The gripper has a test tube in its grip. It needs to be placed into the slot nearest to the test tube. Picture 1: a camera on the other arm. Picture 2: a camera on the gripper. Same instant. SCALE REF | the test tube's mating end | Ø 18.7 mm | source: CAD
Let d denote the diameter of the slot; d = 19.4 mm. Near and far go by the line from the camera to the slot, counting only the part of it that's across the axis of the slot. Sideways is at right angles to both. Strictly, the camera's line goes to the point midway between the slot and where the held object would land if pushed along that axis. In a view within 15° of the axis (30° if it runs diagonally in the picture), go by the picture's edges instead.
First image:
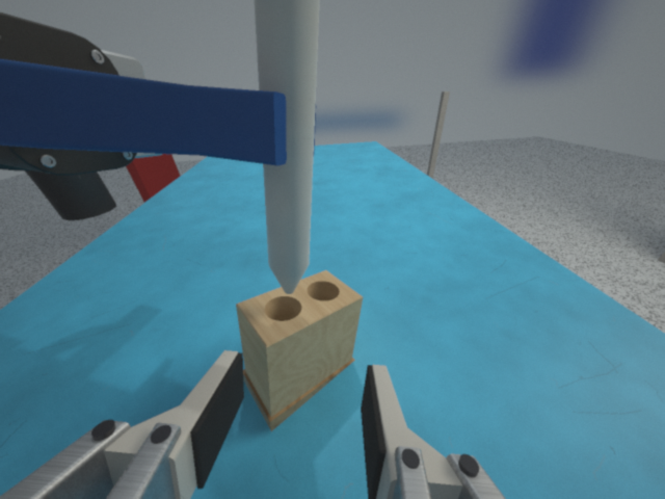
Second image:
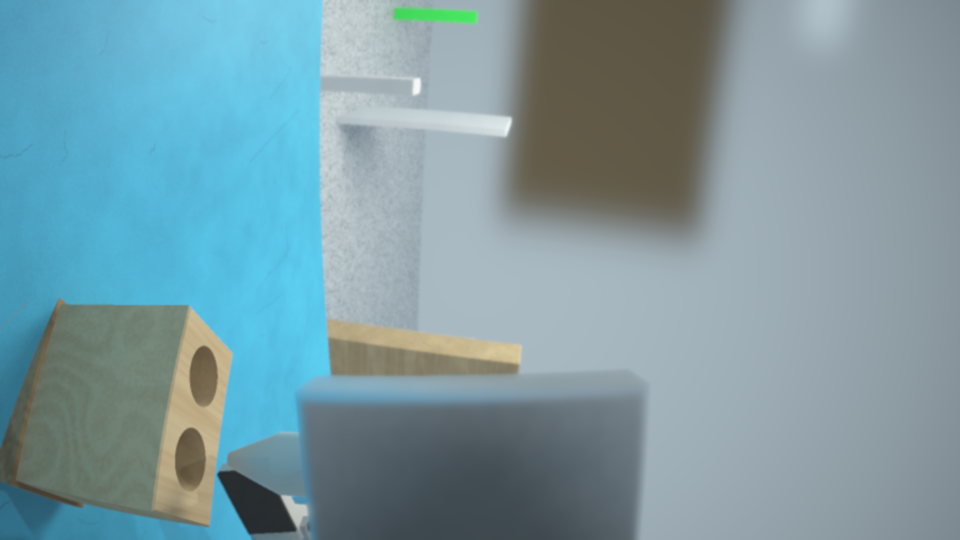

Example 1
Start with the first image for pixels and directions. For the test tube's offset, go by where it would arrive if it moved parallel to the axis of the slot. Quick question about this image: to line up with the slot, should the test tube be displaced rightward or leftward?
It should be displaced leftward.
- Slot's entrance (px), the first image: (283, 307)
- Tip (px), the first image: (289, 291)
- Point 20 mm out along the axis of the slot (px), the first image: (282, 276)
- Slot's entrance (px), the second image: (191, 459)
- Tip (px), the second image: (230, 459)
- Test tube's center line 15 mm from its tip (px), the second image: (276, 463)
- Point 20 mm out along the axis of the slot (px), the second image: (250, 465)
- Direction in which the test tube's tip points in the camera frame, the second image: [-1.00, 0.02, -0.02]
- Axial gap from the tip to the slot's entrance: 12 mm
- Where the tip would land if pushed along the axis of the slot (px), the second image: (196, 456)
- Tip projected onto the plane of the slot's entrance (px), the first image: (289, 309)

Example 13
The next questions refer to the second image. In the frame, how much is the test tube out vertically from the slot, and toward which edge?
1 mm, toward the top edge
